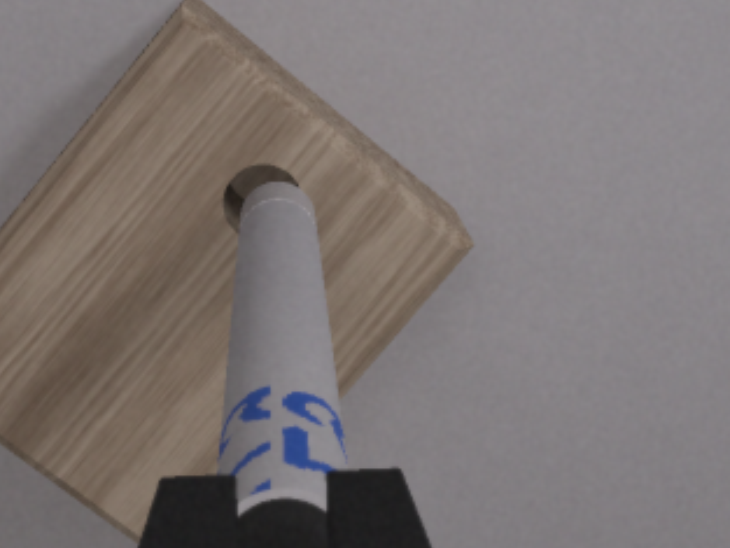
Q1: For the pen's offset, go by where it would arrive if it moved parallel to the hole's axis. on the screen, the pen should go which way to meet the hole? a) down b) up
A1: b
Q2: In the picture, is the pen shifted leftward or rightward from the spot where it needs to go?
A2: It's shifted rightward.
